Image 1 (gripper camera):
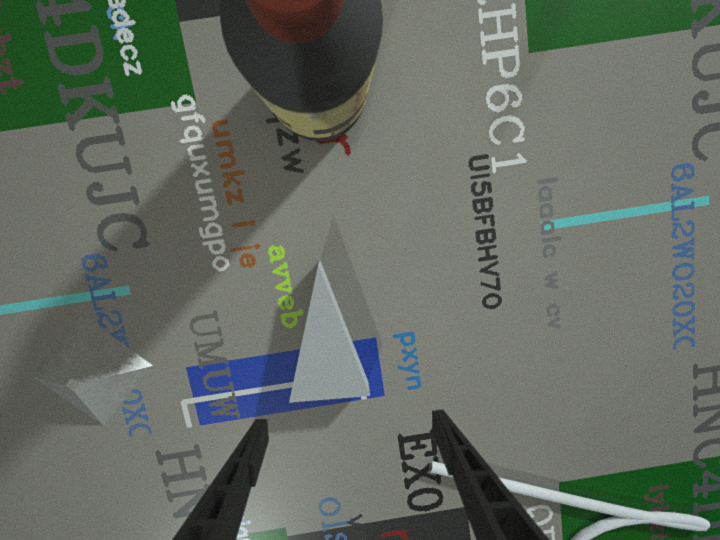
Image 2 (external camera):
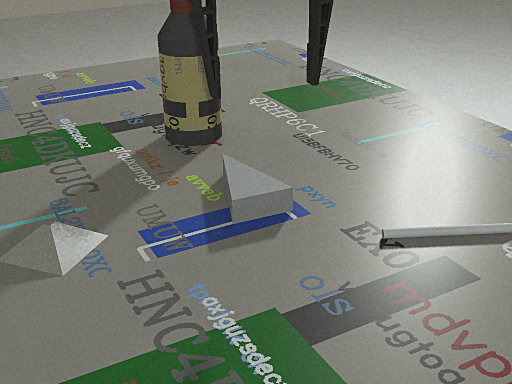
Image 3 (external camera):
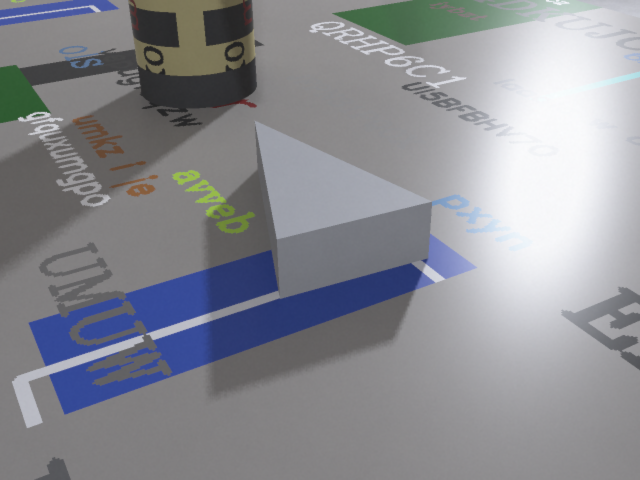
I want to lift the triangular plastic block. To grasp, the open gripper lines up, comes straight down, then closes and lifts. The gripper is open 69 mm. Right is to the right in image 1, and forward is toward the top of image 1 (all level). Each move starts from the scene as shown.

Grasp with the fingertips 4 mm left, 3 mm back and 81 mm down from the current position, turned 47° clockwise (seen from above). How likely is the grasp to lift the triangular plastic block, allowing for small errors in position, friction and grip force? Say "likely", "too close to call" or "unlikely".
likely

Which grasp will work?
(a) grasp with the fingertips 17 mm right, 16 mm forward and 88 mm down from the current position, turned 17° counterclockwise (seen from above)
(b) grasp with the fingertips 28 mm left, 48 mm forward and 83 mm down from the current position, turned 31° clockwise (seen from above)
(b)

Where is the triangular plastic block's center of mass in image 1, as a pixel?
(326, 350)

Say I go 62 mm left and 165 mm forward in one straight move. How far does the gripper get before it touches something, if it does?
About 129 mm

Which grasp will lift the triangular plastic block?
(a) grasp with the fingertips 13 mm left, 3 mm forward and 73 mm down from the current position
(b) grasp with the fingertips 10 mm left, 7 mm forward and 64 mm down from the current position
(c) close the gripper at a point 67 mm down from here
(a)

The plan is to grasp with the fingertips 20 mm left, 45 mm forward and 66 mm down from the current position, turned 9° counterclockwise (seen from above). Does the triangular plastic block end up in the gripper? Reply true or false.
false
